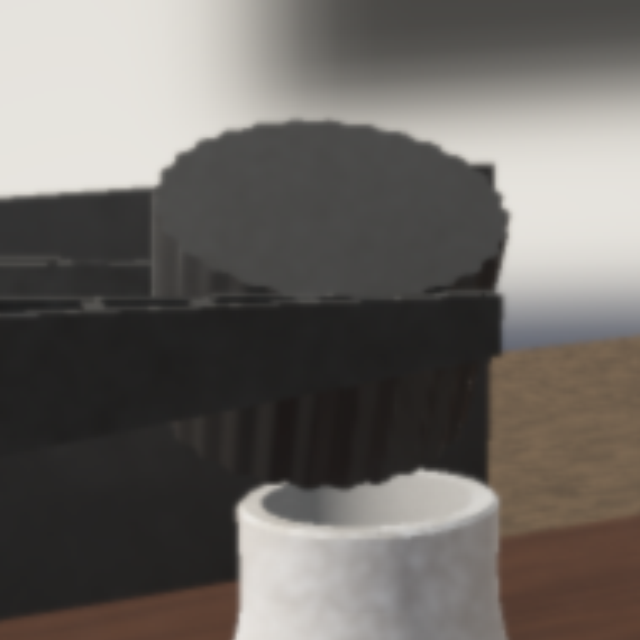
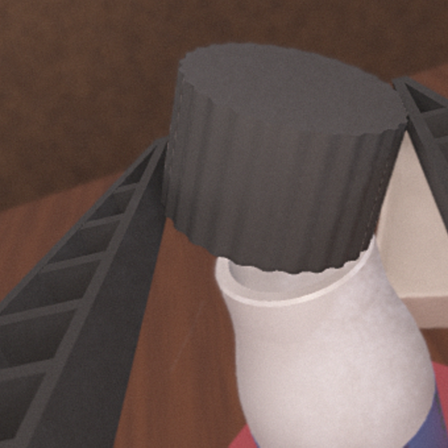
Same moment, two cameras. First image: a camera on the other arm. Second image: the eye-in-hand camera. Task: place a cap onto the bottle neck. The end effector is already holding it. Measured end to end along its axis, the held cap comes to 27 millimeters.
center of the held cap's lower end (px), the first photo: (309, 387)
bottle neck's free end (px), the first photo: (366, 497)
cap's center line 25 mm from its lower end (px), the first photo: (328, 218)
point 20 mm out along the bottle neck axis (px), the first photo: (364, 355)
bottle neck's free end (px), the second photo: (292, 246)
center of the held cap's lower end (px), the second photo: (268, 206)
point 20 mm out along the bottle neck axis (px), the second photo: (268, 170)
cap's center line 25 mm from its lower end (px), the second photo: (293, 93)
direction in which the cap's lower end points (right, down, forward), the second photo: [-0.20, 0.89, 0.40]
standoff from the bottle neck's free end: 16.1 mm
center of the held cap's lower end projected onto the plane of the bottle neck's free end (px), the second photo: (288, 268)
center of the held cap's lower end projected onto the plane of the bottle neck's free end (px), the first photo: (313, 501)

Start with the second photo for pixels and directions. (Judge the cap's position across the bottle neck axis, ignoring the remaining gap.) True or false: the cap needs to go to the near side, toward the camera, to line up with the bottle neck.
False

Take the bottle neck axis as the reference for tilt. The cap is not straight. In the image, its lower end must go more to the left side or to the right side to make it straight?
right

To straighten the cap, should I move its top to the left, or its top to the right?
Top to the left

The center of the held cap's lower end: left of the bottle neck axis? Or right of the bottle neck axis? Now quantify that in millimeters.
left, 2.3 mm

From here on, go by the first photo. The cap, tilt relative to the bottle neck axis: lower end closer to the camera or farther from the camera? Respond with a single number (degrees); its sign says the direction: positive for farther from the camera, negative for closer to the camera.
25.8

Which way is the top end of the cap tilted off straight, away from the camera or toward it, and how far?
Toward the camera, 25.8 degrees

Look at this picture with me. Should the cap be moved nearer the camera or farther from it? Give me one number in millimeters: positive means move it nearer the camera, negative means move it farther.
-0.8 mm

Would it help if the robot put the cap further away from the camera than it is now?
Yes
